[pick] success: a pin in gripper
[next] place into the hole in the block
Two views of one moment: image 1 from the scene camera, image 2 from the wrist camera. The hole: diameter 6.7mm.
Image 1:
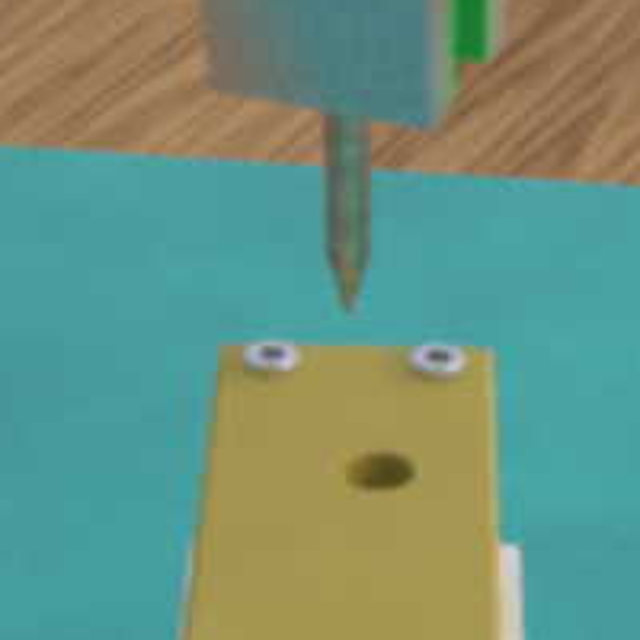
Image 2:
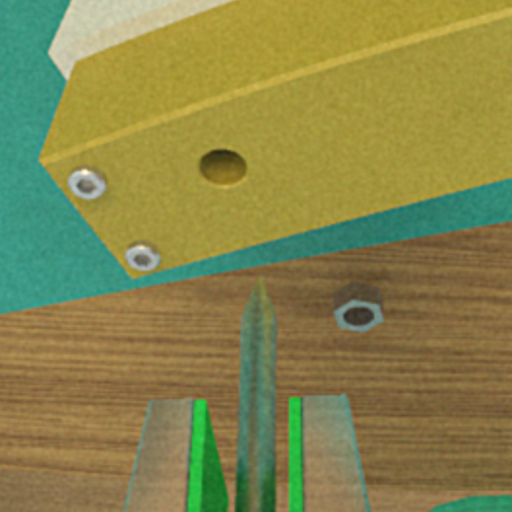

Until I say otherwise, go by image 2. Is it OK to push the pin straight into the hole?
Not yet. Shift the pin 6.1 mm to the left. Then slide it straight in.

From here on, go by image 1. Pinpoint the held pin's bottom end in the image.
[348, 311]

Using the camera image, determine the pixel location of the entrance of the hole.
[376, 469]

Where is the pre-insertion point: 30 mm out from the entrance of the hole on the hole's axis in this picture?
[380, 181]

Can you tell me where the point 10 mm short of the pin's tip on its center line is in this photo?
[348, 213]

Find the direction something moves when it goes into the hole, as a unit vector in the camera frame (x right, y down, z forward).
[0.00, 0.92, 0.40]

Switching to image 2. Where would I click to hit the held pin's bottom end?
[260, 278]

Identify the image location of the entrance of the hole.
[223, 169]

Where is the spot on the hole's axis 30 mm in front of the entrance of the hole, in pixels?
[203, 343]

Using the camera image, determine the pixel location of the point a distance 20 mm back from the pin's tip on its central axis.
[257, 418]

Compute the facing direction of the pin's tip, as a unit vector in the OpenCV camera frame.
[-0.02, -0.76, 0.64]

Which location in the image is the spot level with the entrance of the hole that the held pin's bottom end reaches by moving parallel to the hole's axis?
[266, 171]

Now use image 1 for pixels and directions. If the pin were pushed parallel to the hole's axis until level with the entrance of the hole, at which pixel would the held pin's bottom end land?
[346, 500]
